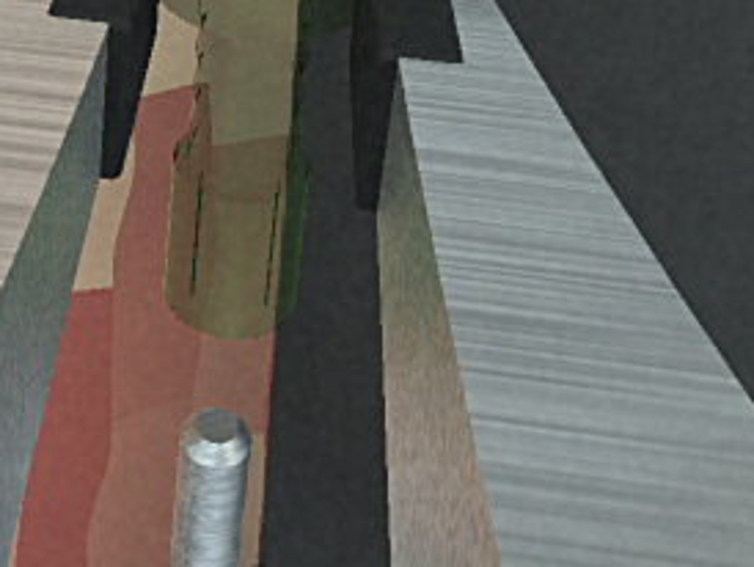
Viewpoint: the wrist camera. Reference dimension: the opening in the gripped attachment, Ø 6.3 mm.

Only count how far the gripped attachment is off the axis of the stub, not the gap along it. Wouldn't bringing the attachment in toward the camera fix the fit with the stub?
Yes
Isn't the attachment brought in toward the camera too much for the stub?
No
